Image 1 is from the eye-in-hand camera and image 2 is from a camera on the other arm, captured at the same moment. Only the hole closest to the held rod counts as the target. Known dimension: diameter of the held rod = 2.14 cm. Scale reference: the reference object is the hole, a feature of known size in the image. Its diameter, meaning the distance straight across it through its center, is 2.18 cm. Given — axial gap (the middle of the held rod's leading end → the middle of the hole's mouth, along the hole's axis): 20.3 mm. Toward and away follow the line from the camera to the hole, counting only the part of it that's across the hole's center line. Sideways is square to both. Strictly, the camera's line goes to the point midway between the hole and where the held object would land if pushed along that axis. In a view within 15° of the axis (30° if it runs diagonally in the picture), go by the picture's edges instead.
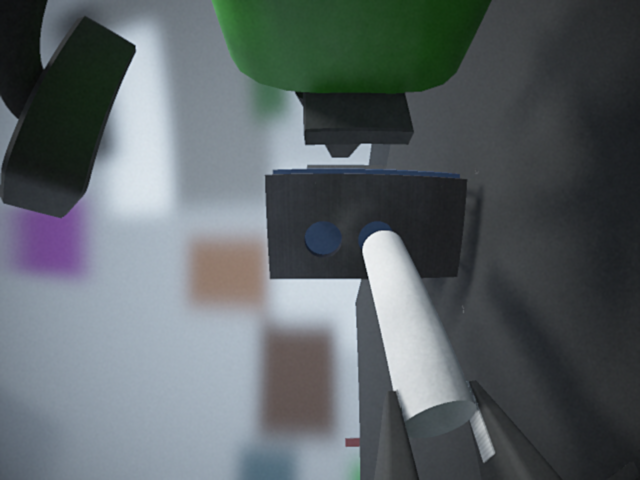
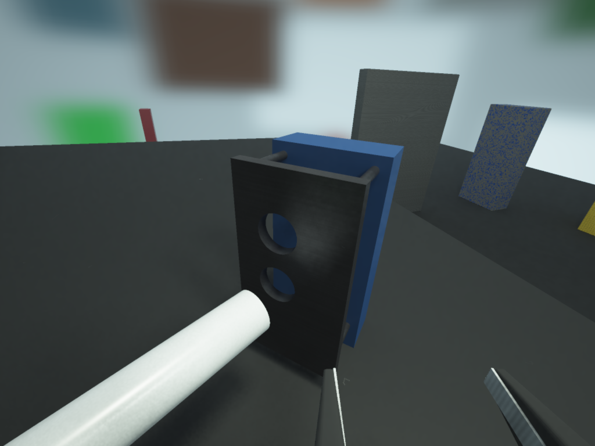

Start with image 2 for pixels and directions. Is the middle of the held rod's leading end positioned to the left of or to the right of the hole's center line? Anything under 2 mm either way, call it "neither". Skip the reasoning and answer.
neither
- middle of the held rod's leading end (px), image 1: (383, 249)
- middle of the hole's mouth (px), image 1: (376, 239)
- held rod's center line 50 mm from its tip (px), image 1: (406, 313)
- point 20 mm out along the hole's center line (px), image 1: (383, 249)
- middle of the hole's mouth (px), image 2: (276, 285)
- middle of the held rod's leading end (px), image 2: (253, 310)
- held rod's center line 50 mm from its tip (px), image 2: (142, 392)
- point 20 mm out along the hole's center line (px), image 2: (254, 309)
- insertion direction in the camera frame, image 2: [0.47, -0.40, 0.78]
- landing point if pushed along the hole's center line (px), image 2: (277, 284)
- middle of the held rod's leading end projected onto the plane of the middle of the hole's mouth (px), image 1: (376, 239)
